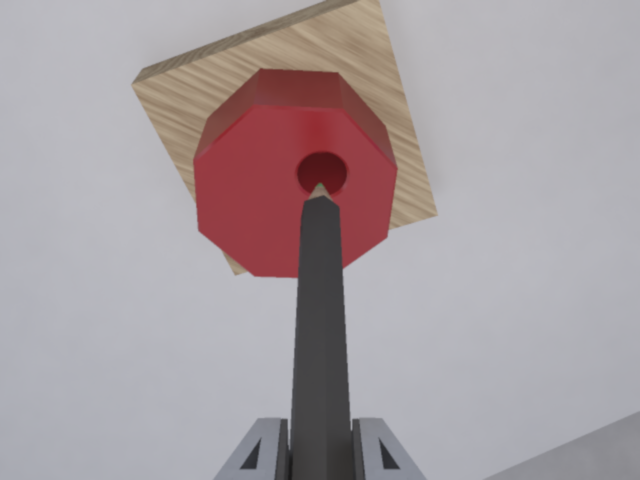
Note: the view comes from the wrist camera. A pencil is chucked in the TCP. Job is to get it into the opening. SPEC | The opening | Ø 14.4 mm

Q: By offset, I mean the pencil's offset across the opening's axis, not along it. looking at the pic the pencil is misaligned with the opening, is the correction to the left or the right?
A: to the right

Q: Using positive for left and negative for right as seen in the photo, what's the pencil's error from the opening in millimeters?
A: +0.8 mm
